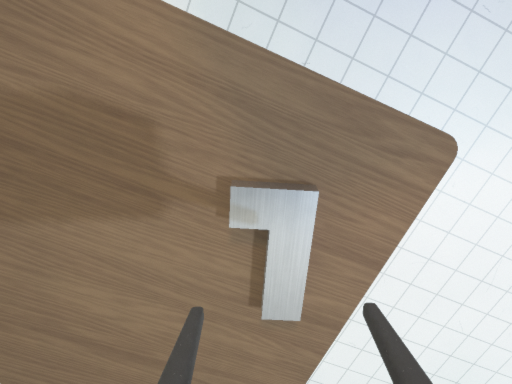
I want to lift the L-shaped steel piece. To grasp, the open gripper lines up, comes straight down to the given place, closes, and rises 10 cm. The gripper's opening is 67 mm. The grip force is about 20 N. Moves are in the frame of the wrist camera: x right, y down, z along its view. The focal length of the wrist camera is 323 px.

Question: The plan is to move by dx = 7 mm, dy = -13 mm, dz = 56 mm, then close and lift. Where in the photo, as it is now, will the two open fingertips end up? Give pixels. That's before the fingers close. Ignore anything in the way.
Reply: (230, 255) and (343, 252)

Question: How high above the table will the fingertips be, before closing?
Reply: 14 mm

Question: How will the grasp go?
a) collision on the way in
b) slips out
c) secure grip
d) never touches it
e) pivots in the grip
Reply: d

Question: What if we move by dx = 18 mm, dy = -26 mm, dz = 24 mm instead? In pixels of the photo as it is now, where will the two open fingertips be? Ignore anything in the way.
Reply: (247, 242) and (382, 238)

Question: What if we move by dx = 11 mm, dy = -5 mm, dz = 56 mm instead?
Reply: (236, 269) and (349, 267)

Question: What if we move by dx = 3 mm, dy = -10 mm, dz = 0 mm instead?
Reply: (211, 289) and (370, 285)

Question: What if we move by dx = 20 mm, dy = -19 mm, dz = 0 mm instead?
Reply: (250, 267) and (409, 263)

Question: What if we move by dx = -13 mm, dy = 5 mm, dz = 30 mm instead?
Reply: (187, 301) and (317, 298)

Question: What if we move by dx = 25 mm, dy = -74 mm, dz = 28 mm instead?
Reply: (261, 145) and (393, 142)

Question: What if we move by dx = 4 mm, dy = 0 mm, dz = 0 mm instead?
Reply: (213, 312) and (372, 308)

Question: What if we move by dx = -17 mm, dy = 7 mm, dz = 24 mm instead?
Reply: (177, 308) and (313, 305)
